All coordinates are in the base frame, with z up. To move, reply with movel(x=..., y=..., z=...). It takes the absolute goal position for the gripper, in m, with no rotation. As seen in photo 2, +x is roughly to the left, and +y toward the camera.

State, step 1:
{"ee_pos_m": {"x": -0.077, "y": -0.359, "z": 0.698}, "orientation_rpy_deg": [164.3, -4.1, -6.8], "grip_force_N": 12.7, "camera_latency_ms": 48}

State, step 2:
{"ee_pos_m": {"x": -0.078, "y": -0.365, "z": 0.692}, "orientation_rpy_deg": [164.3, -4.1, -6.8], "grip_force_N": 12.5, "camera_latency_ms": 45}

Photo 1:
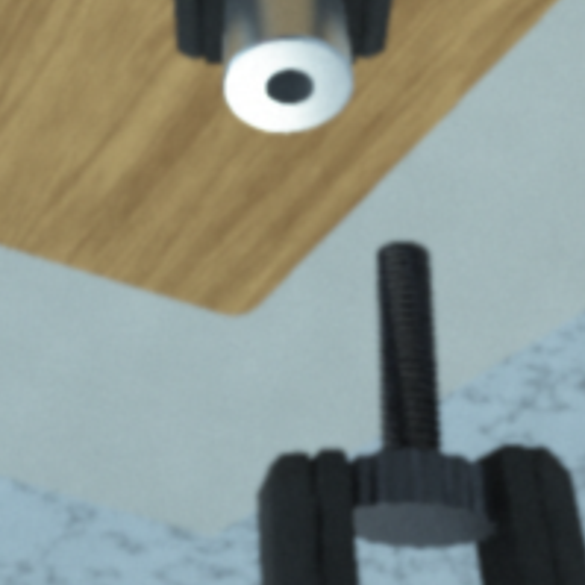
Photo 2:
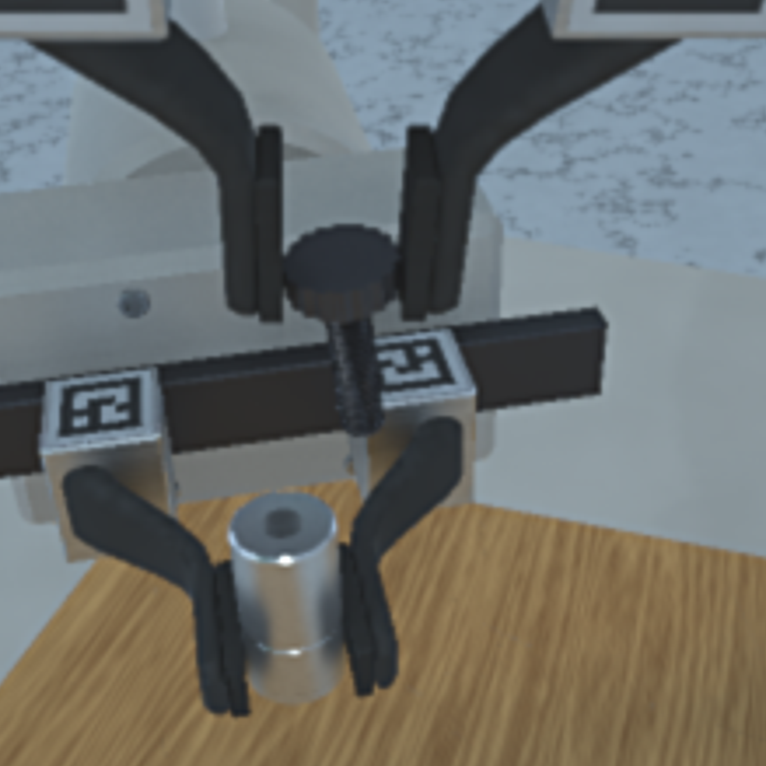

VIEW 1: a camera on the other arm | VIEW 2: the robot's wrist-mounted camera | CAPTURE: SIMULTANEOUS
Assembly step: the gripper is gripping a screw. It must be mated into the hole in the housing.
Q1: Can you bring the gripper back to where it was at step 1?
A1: movel(x=-0.077, y=-0.359, z=0.698)
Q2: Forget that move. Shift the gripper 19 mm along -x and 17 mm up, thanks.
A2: movel(x=-0.097, y=-0.365, z=0.709)
